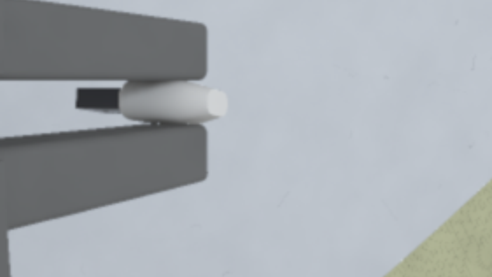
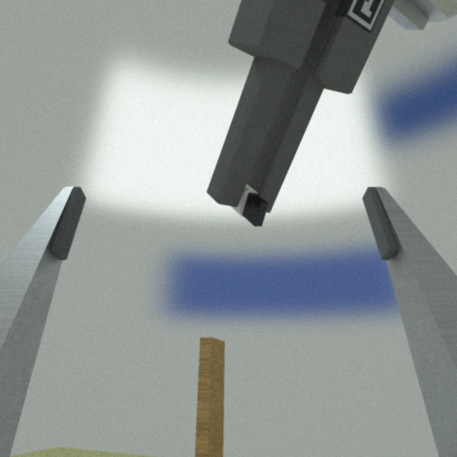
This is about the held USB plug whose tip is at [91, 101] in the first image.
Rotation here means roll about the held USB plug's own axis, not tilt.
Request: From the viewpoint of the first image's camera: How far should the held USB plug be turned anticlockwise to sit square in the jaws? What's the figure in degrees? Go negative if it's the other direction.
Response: 8
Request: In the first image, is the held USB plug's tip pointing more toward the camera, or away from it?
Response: away
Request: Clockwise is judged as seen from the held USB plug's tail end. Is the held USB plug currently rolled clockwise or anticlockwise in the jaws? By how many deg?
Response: 8° clockwise
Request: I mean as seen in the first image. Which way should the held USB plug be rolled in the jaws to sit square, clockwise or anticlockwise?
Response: anticlockwise
